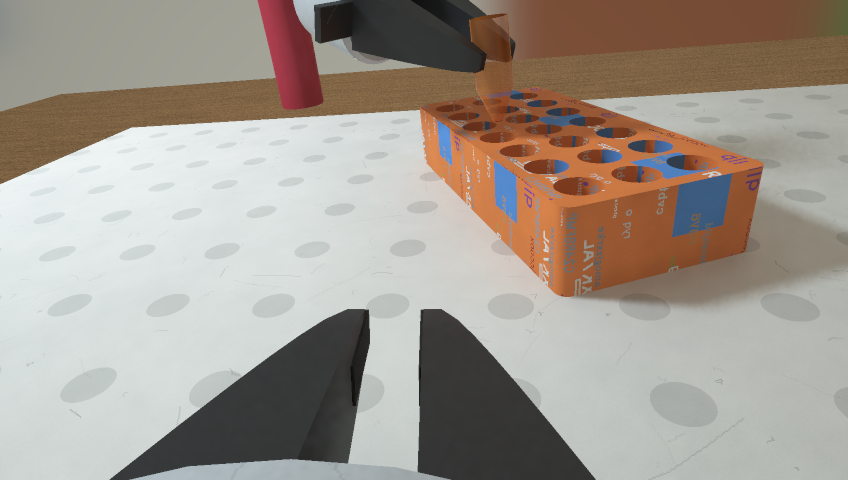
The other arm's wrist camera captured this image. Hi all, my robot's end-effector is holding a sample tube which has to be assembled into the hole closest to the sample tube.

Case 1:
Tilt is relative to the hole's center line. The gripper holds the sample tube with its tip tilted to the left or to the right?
The tip is tilted to the right.
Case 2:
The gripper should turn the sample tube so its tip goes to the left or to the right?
So the tip goes to the left.
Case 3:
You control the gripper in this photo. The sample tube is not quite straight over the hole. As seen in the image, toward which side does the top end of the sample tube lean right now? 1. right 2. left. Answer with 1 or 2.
2
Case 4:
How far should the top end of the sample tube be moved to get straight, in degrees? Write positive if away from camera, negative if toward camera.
-9.7°
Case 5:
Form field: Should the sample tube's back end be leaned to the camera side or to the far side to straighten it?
The back end should be leaned 9.7° to the camera side.
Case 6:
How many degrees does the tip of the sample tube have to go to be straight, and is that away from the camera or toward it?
9.7°, away from the camera
